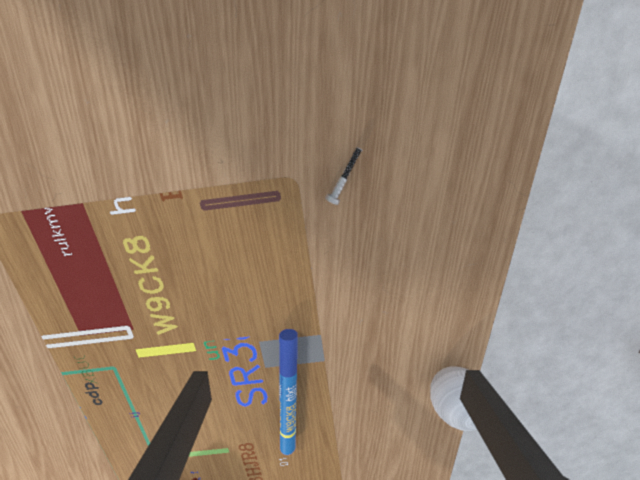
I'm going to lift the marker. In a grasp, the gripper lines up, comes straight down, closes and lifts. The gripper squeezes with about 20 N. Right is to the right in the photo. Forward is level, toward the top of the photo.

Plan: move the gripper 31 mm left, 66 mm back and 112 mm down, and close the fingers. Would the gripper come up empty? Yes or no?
No

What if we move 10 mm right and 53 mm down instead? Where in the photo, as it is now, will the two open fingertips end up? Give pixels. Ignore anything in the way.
(257, 314) and (435, 314)

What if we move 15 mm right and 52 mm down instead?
(265, 316) and (444, 316)

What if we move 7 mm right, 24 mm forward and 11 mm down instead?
(227, 322) and (474, 322)

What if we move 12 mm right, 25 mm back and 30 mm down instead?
(255, 376) and (449, 375)

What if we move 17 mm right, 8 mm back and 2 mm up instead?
(248, 404) and (499, 403)

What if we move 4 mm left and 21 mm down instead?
(217, 352) and (434, 351)

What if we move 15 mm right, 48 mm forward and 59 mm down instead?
(261, 238) and (450, 239)

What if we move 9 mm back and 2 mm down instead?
(213, 398) and (457, 397)
